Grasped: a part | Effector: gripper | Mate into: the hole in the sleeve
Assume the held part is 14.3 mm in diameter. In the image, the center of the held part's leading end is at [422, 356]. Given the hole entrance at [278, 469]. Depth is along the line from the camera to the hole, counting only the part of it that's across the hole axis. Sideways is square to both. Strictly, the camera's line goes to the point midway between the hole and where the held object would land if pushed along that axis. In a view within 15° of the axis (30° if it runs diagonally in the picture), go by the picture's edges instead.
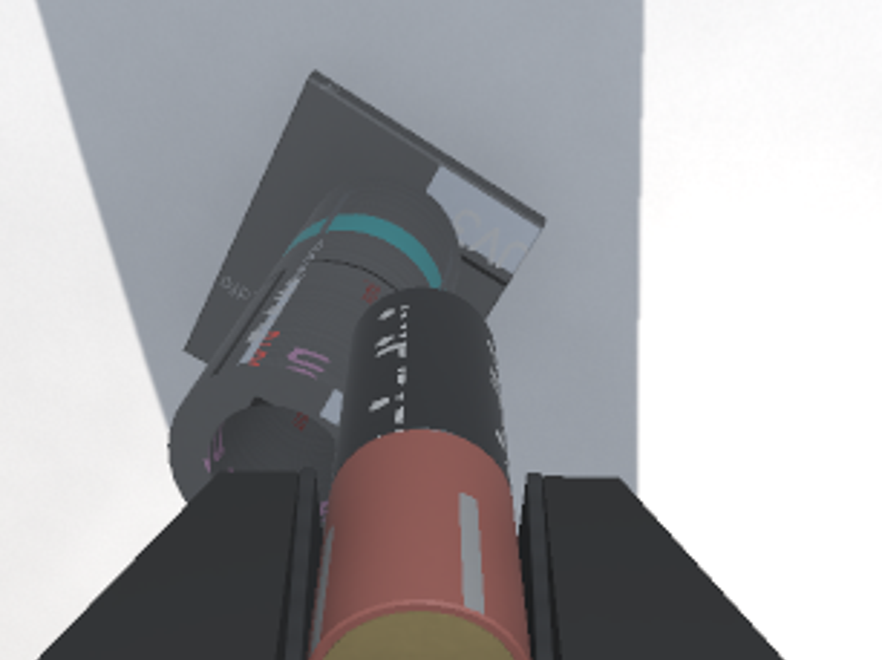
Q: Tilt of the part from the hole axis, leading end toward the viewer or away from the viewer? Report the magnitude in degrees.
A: Away, 4°

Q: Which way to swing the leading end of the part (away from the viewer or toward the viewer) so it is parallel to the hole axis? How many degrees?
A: Toward, 4°

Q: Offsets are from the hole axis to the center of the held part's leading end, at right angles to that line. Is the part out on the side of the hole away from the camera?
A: No

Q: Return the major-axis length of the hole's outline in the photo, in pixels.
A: 145 px

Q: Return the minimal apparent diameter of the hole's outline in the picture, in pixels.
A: 117 px

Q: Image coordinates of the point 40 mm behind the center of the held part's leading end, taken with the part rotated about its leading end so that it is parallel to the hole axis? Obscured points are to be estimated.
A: [340, 599]

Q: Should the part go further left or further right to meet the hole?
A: left

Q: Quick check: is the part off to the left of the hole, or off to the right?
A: It's off to the right.

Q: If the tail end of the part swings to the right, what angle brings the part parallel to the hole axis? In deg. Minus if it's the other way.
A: -7

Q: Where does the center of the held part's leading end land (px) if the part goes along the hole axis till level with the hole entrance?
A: [432, 328]

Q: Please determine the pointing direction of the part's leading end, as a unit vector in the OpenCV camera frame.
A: [-0.03, -0.60, 0.80]
